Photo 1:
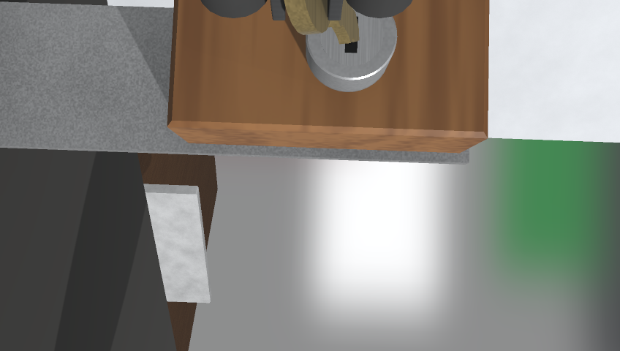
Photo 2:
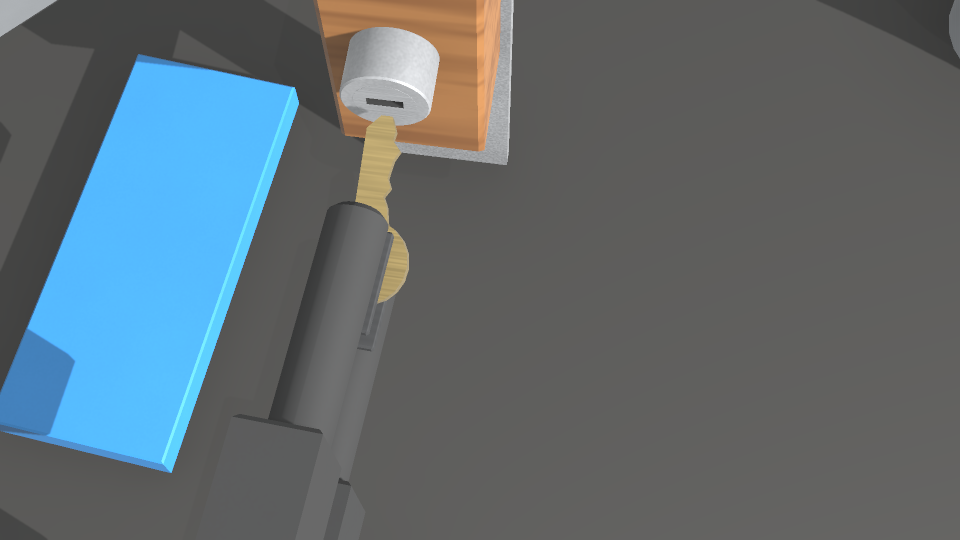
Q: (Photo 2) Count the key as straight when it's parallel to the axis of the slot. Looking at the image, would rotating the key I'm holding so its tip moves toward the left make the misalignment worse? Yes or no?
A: Yes
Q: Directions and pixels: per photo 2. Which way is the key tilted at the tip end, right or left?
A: Left
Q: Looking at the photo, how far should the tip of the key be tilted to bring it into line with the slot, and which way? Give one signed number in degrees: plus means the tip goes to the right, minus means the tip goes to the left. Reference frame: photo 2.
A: 2°
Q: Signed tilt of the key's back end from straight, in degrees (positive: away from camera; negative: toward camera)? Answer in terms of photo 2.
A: +18°
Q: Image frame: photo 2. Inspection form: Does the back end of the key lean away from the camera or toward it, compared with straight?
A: The back end leans 18° away from the camera.
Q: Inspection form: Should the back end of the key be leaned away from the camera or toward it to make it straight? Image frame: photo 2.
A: The back end should be leaned 18° toward the camera.
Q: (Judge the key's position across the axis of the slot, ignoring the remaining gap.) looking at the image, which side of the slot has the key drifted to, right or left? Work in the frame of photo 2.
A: right
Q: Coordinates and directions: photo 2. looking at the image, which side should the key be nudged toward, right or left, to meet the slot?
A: left
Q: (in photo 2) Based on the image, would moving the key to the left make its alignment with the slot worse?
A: No
